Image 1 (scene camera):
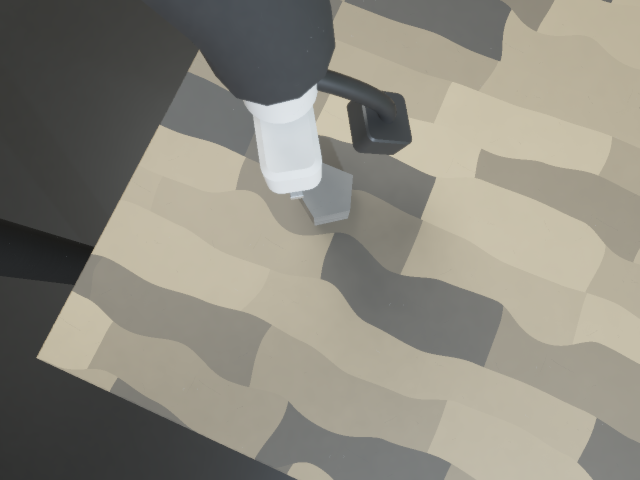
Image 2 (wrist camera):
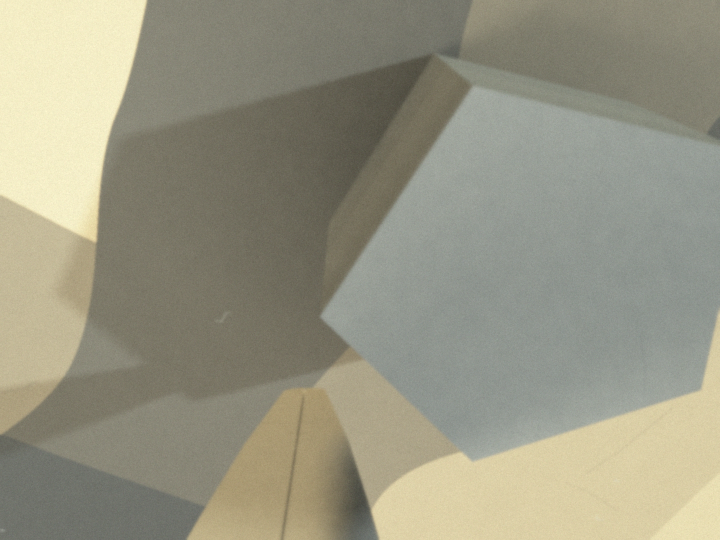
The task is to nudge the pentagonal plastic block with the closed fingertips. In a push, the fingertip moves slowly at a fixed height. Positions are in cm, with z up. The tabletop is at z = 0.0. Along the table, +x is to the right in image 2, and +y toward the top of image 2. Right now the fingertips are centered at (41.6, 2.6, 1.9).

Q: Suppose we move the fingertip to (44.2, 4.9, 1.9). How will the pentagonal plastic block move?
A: It slides along with almost no turn.

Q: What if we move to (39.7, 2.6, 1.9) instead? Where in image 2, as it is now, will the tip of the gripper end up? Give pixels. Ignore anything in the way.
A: (199, 400)
